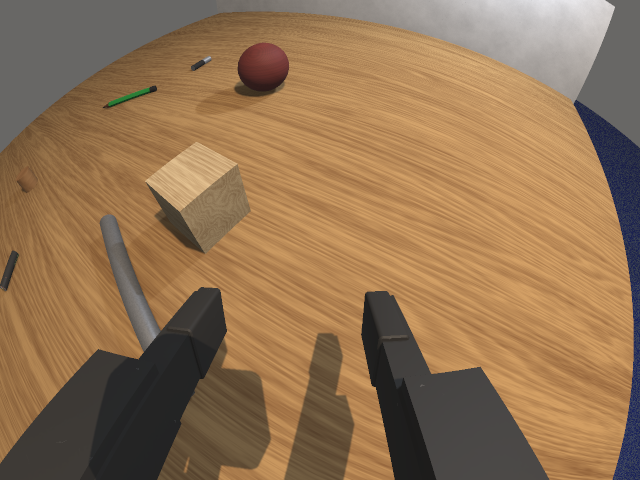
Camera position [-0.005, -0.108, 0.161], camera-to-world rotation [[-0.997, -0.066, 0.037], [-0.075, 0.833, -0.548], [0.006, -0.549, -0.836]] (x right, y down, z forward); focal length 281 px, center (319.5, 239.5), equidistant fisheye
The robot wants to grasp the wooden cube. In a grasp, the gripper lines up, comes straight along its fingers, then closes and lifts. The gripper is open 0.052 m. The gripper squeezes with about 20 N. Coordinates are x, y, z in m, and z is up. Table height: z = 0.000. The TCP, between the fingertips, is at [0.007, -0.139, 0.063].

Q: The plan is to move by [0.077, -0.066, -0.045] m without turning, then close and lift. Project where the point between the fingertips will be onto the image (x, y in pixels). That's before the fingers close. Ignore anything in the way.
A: [197, 228]

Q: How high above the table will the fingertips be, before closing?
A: 0.017 m

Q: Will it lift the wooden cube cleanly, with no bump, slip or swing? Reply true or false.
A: false

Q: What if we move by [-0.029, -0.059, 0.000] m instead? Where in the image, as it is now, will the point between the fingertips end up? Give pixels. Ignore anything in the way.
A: [368, 197]

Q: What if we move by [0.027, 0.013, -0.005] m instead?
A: [220, 341]

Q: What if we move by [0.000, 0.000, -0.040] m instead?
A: [298, 338]
